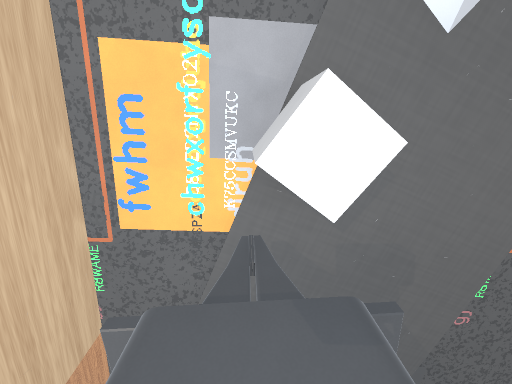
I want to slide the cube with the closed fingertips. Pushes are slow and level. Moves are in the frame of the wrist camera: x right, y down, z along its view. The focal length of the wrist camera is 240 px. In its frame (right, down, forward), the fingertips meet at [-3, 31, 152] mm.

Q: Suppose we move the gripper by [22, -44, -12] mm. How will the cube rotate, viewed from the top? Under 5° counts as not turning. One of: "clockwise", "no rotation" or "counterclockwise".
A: clockwise

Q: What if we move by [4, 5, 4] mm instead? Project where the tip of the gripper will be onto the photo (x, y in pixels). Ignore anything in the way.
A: [257, 247]

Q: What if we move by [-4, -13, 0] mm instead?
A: [245, 220]

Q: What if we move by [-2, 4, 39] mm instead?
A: [249, 235]

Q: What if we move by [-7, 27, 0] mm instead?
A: [239, 283]
